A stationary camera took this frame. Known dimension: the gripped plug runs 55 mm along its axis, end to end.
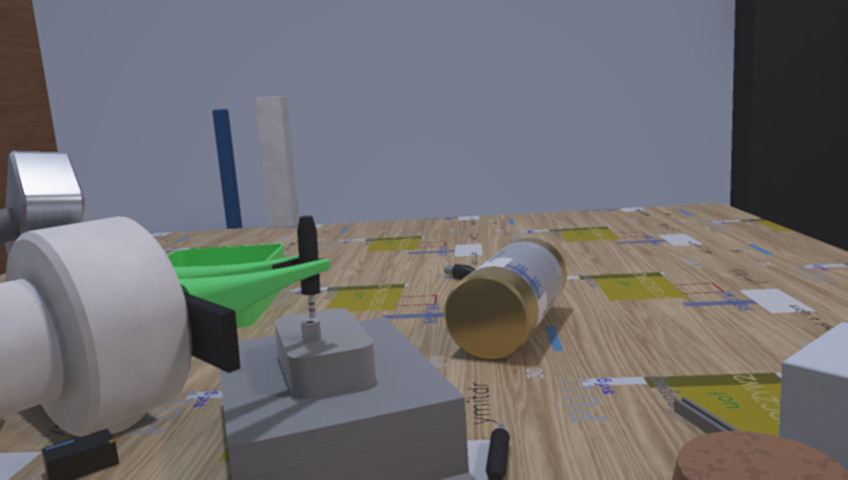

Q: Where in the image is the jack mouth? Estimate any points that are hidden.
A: (310, 322)

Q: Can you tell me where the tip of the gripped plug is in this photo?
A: (312, 317)

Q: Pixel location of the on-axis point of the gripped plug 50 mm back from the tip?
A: (306, 225)

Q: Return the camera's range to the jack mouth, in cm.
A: 36.2 cm

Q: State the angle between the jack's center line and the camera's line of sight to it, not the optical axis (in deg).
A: 73°

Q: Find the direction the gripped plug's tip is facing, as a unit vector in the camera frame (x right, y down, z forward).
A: [0.02, 0.97, 0.24]

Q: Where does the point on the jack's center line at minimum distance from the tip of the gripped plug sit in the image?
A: (309, 317)

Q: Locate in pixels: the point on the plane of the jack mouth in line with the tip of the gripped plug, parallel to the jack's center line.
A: (313, 322)

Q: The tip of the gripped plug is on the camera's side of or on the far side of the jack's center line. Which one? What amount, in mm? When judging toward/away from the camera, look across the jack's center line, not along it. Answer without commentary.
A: Camera's side, 2 mm

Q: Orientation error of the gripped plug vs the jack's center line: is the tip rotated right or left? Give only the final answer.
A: Left

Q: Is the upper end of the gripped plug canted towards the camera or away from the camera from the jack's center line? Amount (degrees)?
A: Towards, 3°
